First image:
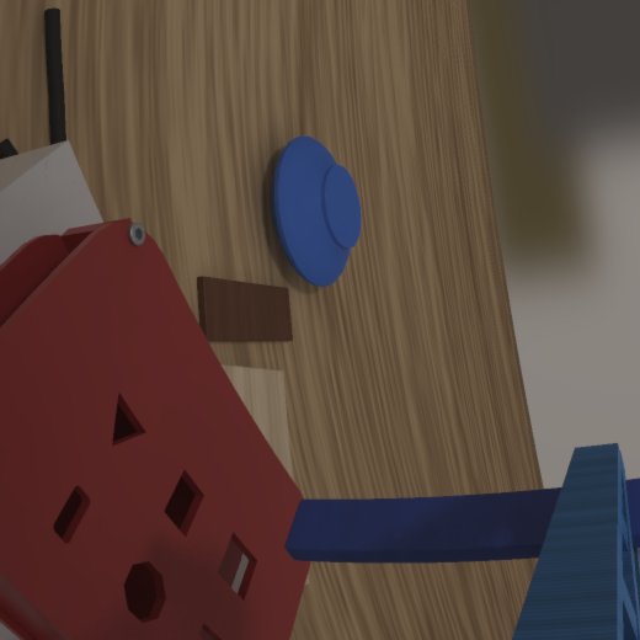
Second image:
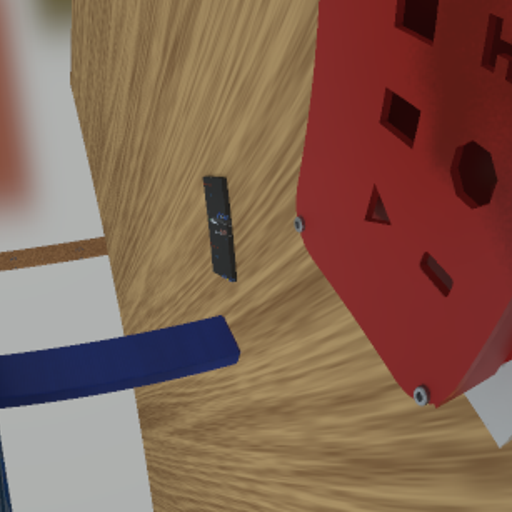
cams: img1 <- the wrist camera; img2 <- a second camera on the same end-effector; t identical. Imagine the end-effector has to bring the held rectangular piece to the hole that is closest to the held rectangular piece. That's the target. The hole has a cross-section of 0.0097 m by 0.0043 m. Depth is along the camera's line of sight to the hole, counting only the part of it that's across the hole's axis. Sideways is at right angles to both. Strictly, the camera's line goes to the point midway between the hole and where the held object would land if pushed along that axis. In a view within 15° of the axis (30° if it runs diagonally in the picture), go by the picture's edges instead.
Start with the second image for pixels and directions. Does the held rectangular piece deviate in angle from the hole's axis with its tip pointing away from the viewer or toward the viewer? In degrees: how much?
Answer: 0 degrees

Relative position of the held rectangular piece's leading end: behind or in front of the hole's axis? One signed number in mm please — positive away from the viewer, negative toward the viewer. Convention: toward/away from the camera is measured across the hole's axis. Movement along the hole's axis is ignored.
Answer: 0.6

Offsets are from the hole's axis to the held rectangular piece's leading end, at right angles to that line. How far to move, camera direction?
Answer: 0.6 mm toward the camera.
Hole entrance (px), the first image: [72, 514]
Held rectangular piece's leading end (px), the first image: [295, 529]
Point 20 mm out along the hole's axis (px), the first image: [159, 525]
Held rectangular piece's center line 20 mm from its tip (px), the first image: [435, 529]
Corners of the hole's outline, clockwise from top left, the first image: [77, 483], [92, 501], [68, 545], [52, 528]
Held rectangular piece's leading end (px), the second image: [231, 338]
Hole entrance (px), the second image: [435, 273]
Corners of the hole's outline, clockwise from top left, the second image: [424, 249], [454, 281], [445, 298], [418, 266]
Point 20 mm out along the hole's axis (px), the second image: [355, 305]
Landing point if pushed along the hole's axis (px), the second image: [432, 270]
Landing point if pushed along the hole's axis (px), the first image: [75, 509]
